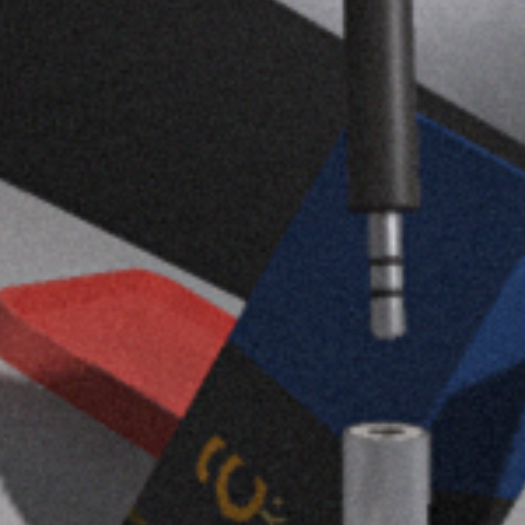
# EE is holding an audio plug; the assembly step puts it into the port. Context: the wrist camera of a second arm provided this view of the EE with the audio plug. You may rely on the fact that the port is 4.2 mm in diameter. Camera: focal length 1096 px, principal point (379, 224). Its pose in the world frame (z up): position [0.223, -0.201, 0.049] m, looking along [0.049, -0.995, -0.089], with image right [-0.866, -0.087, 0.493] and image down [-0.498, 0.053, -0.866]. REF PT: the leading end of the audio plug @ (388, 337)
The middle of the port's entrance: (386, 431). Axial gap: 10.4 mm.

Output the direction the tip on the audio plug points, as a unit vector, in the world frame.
[-0.53, 0.15, -0.84]

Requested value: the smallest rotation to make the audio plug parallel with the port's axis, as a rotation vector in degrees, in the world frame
[-5, -3, 3]

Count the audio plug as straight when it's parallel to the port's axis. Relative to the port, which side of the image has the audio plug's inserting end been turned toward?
Right

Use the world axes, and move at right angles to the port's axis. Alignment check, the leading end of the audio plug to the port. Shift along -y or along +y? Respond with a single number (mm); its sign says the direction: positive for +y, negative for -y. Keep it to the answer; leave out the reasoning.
-0.1

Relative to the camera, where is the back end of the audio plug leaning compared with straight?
Away from the camera

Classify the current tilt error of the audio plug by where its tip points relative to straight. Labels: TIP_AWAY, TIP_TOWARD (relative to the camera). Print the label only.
TIP_TOWARD
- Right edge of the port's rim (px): (405, 432)
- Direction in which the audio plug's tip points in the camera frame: [0.03, 0.99, -0.10]
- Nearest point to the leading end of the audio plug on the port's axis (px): (387, 336)
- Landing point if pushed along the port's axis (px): (386, 432)
